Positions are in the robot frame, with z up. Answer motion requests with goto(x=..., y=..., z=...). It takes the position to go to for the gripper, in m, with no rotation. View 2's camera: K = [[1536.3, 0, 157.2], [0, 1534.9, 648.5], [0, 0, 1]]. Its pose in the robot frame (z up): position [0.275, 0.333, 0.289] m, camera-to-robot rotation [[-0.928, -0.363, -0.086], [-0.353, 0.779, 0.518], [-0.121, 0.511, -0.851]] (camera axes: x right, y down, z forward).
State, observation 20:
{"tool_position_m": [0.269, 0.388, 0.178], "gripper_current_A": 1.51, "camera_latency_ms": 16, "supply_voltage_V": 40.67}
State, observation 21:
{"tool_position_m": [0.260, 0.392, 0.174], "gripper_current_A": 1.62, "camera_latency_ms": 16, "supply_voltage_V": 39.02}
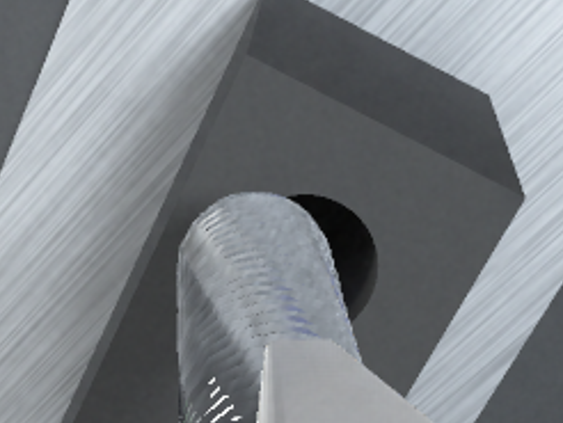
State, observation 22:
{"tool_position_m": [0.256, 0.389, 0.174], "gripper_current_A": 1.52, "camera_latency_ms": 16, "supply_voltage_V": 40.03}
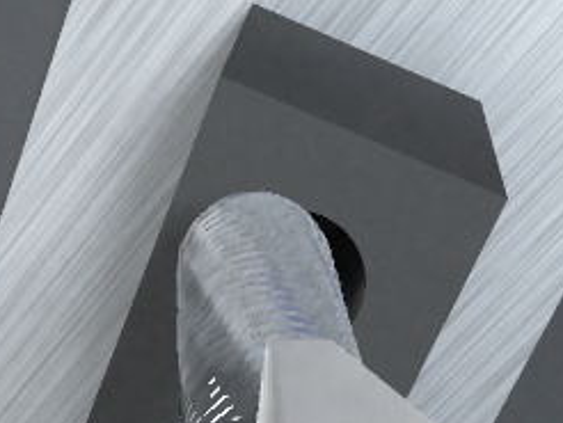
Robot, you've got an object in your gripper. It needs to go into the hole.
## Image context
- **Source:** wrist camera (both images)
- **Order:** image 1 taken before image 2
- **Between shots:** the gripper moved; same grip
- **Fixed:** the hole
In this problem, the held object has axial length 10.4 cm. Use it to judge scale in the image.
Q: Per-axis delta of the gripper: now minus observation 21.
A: [-0.004, -0.003, 0.000]
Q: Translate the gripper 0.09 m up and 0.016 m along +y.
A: goto(x=0.256, y=0.405, z=0.264)
